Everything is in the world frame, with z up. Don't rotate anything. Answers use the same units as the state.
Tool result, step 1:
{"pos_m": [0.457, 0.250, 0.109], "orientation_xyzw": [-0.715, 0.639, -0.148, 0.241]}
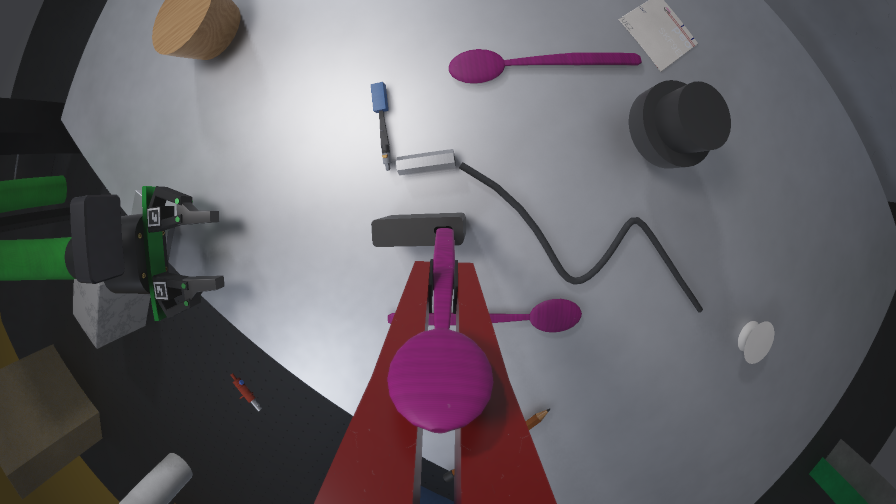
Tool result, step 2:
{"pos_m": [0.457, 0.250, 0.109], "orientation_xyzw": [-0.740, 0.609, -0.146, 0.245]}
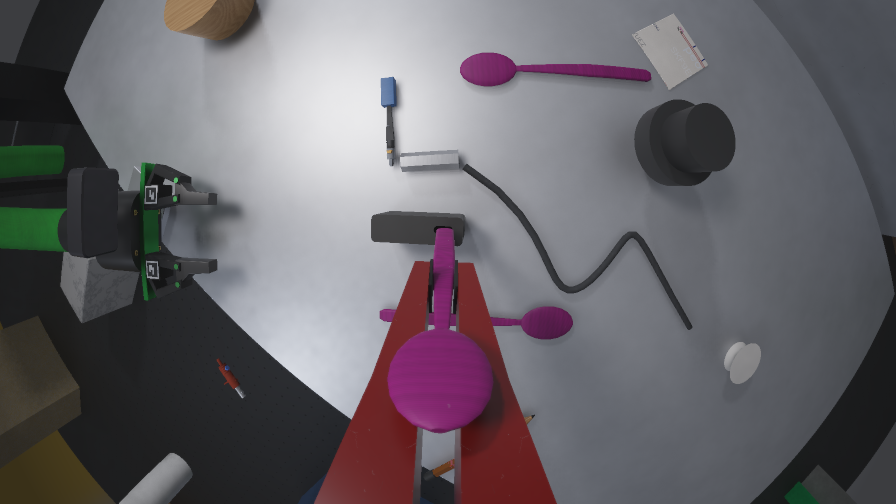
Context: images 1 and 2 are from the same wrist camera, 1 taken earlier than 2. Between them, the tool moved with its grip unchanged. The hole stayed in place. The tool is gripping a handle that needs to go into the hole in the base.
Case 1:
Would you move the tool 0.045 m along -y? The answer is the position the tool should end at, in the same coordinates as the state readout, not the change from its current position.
[0.457, 0.205, 0.109]
